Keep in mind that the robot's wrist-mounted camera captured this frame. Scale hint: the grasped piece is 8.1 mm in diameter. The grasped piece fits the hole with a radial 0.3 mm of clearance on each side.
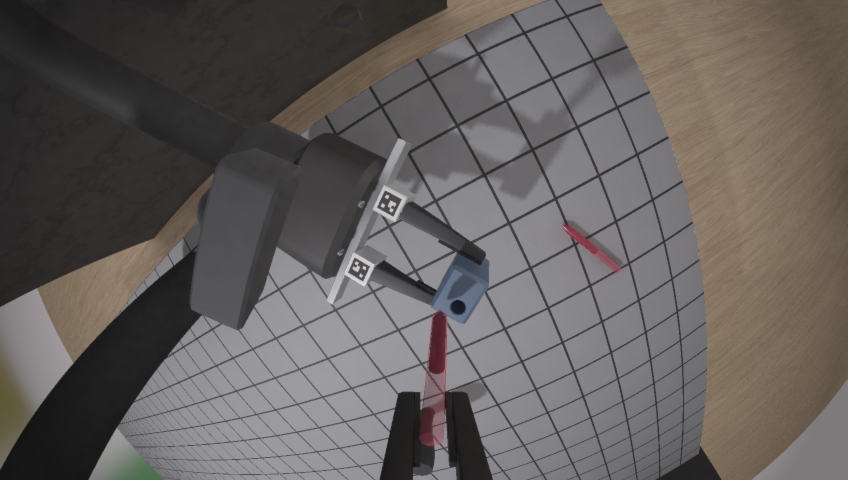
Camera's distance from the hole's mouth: 17.9 cm
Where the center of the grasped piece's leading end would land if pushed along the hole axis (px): (441, 306)
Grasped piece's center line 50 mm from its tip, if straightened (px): (420, 359)

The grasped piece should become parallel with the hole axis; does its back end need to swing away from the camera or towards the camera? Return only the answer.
Towards

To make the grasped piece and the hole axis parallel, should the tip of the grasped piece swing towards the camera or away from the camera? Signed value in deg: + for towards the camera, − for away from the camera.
-4.7
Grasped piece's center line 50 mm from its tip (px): (436, 372)

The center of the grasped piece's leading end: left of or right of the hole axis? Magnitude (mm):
Left, 8.8 mm

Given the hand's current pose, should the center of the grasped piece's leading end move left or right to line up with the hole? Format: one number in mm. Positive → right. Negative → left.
8.8

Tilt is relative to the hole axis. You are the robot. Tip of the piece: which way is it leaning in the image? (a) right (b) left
b

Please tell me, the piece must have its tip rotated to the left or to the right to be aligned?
To the right.

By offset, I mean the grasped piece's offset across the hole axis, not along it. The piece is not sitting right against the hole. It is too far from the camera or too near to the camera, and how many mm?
Too far from the camera, by 2.5 mm.

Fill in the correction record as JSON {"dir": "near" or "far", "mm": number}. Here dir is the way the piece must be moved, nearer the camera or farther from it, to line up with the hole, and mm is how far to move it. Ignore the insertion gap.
{"dir": "near", "mm": 2.5}
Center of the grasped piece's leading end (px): (440, 311)
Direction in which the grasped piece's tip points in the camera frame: [0.08, -0.31, 0.95]
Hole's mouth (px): (457, 307)
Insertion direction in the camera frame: [0.20, -0.19, 0.96]
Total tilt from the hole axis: 9.8°
